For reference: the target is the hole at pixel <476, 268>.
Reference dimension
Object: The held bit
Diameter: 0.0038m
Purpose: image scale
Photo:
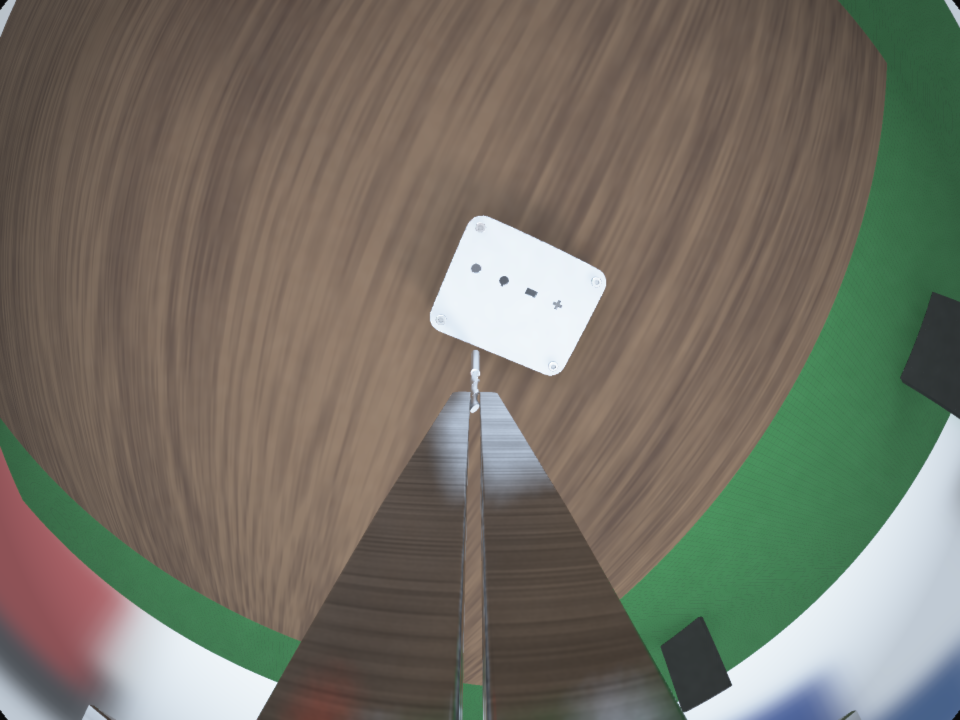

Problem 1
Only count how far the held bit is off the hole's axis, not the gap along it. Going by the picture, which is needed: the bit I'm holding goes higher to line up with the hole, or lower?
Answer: higher
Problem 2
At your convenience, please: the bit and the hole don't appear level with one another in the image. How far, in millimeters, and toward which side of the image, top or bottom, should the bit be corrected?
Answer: Toward the top, 38 mm
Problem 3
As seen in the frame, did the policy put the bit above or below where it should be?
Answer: Below
